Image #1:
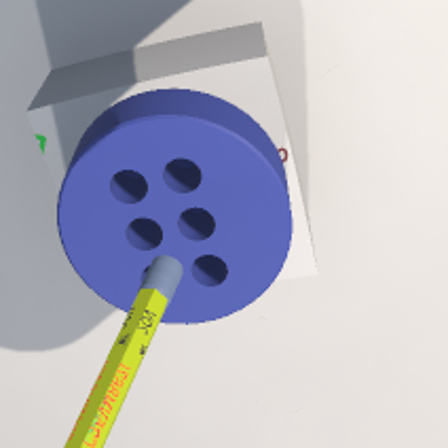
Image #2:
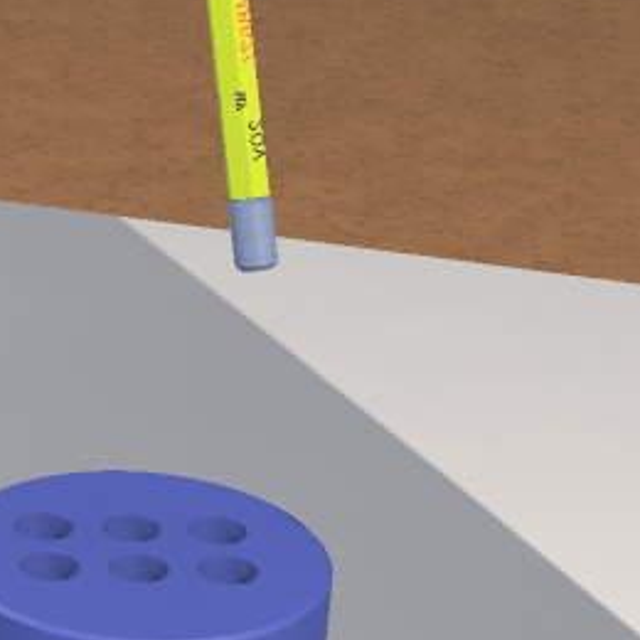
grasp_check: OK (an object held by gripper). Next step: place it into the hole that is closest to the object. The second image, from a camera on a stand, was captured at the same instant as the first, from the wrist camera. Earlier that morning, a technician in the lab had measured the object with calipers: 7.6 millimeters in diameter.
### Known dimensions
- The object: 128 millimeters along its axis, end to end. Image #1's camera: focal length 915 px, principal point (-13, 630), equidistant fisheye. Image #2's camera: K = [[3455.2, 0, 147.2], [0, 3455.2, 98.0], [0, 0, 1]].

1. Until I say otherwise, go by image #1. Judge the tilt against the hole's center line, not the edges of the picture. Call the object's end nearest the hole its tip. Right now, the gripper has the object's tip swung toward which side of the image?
Right
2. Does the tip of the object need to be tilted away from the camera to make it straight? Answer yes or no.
yes
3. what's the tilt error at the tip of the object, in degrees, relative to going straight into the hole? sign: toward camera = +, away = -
+15°
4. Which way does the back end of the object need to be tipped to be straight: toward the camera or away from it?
The back end needs to be tipped toward the camera.
